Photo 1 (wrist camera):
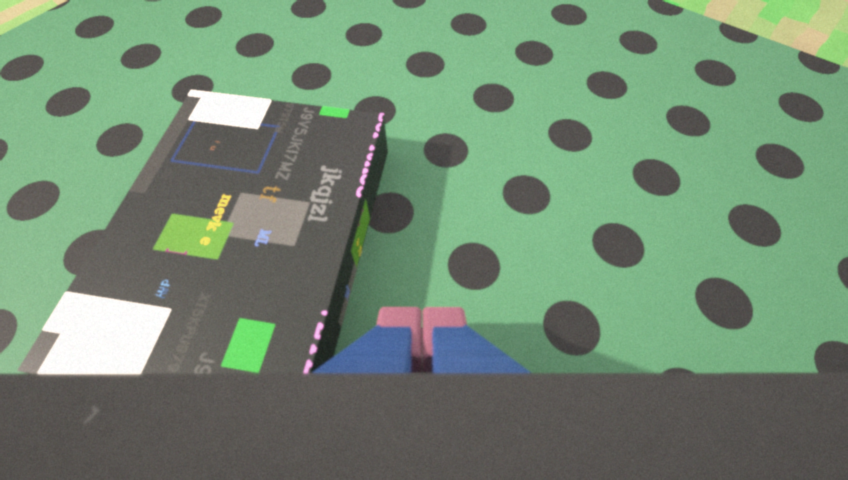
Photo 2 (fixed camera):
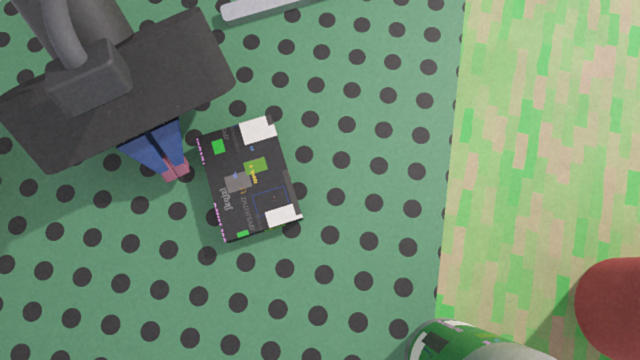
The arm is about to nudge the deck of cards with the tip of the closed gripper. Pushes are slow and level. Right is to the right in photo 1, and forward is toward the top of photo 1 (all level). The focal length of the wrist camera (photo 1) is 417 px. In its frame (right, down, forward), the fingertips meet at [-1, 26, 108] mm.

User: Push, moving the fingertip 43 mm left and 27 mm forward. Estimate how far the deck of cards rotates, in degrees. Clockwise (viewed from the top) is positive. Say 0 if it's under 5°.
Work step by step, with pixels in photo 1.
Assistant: The push goes from [422, 341] to [272, 250].
In photo 1, it goes mostly left.
The center of mass is at [244, 236]. Projected to the push's height, it's at [241, 232].
The push's line passes through the center of mass.
Pushing left, through the center of mass, slides it with almost no turn.
Answer: 0

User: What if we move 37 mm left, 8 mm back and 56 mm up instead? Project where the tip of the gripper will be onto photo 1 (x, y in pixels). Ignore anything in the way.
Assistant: [147, 285]

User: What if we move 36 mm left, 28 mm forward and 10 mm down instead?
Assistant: [306, 260]
